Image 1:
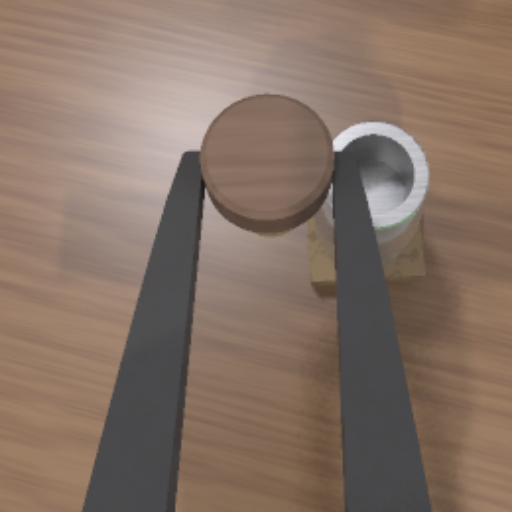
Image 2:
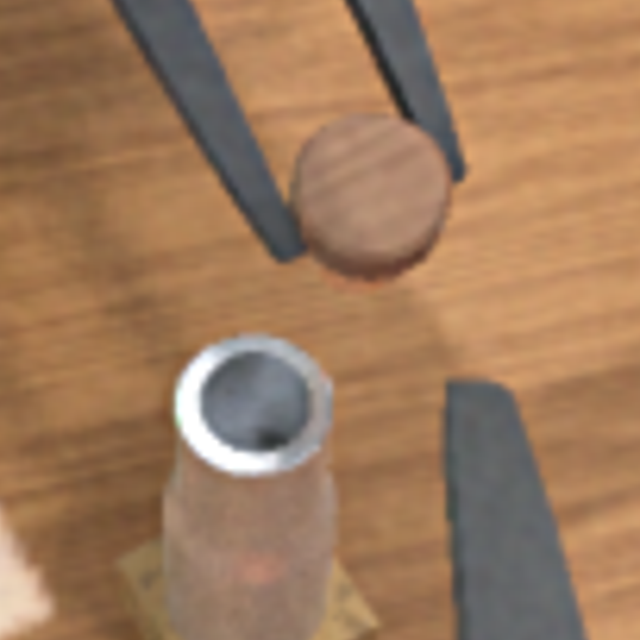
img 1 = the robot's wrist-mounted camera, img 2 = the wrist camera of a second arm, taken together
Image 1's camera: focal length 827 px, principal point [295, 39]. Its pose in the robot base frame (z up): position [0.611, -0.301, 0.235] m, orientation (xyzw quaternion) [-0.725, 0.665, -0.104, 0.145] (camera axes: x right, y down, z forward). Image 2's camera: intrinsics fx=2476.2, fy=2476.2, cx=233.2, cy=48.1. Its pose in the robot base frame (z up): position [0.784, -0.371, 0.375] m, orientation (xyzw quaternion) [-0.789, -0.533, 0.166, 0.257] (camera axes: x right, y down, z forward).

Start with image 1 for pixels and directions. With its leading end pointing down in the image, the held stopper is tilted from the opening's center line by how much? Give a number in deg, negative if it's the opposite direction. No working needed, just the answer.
9
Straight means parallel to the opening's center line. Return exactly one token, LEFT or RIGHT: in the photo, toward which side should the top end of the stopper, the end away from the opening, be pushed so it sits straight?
LEFT
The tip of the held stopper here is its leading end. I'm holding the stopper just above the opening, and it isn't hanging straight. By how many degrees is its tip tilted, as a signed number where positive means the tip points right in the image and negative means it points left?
-2°
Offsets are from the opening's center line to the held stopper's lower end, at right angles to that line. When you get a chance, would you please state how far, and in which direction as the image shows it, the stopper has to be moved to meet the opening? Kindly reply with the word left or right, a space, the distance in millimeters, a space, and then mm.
right 19.0 mm
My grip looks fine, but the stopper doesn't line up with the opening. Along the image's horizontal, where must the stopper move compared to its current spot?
To the right of it.
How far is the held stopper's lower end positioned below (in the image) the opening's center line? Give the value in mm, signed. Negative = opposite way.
7.7
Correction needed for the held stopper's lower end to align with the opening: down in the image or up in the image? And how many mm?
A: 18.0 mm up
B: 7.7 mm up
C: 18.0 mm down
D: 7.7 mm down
B
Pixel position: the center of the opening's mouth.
[374, 173]
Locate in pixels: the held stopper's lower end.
[271, 202]
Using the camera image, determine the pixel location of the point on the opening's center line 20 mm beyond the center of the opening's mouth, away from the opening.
[380, 150]
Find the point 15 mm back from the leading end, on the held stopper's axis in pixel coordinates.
[268, 172]
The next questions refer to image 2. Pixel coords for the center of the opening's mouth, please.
[254, 402]
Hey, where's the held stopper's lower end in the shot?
[354, 251]
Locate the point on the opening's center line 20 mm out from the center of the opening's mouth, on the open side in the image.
[257, 329]
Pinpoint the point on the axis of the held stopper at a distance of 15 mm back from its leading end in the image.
[366, 208]
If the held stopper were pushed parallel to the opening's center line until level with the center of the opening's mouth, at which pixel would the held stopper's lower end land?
[349, 301]
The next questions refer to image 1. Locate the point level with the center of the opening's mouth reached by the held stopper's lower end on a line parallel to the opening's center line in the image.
[275, 214]
